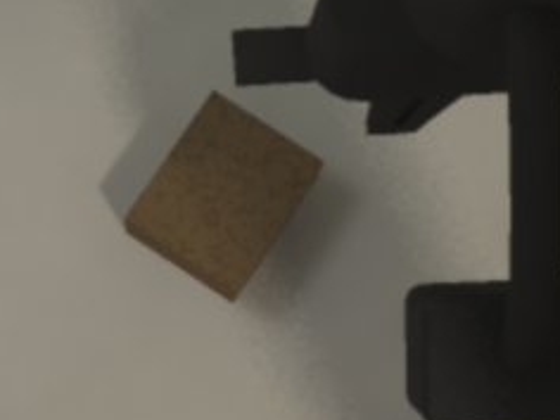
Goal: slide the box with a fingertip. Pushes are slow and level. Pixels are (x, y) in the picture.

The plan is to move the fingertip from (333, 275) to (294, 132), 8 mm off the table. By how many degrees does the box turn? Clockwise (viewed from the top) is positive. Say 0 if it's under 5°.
-30
